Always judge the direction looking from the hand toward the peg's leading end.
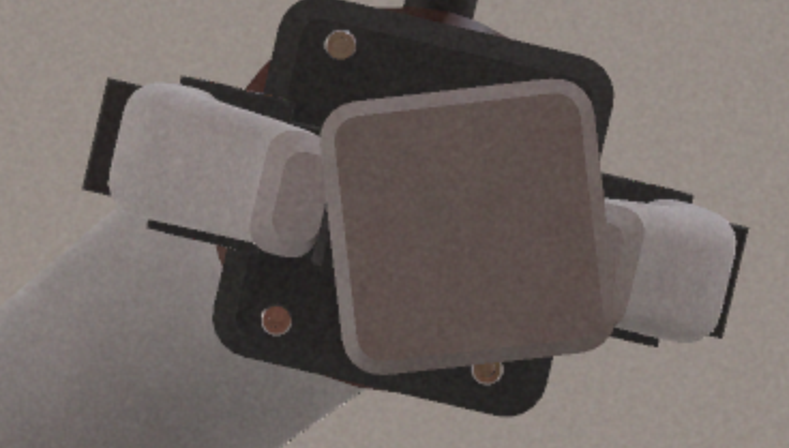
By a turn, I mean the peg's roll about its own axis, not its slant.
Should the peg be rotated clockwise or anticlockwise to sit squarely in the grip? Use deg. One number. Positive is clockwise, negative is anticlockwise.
-19.7
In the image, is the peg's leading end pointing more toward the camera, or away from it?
toward
